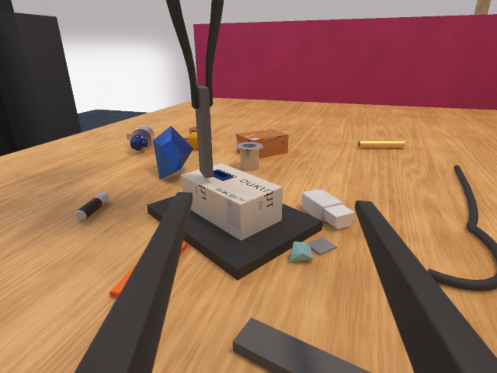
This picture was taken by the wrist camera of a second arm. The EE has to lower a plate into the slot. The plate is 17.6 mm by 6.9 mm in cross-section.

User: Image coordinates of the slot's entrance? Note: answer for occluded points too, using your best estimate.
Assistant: [220, 174]
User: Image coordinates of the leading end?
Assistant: [206, 174]
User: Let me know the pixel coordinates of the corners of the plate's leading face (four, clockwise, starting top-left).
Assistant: [199, 171], [207, 170], [213, 177], [205, 178]
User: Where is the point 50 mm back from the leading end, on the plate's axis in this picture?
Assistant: [202, 112]
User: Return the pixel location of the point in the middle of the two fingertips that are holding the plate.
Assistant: [202, 107]
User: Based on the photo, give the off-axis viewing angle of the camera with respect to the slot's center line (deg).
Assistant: 69°
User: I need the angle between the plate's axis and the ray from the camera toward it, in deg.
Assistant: 69°
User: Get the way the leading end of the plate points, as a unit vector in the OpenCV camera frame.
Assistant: [0.01, 0.92, 0.40]
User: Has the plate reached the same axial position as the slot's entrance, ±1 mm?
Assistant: no
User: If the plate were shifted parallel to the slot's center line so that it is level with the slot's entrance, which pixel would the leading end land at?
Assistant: [206, 178]
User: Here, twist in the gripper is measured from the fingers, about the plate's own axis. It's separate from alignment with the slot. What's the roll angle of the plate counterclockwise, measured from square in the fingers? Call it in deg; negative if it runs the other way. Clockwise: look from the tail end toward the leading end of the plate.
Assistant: -20
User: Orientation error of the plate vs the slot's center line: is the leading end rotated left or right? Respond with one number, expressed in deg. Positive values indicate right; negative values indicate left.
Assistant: 0
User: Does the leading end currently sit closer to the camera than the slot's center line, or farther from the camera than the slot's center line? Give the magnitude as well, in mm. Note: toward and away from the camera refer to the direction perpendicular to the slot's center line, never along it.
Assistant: Hard to tell from this view: probably between 13.0 mm closer and 3.0 mm closer. I'd look again from closer, or from another side.
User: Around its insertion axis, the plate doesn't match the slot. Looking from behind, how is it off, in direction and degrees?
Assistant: Clockwise by 20°
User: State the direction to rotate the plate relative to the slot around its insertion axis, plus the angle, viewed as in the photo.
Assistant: counterclockwise, 20°
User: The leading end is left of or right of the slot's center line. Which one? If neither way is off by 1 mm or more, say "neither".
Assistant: left
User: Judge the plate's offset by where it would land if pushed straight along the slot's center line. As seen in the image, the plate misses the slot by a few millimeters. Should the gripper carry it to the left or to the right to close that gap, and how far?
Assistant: To the right, 11.4 mm
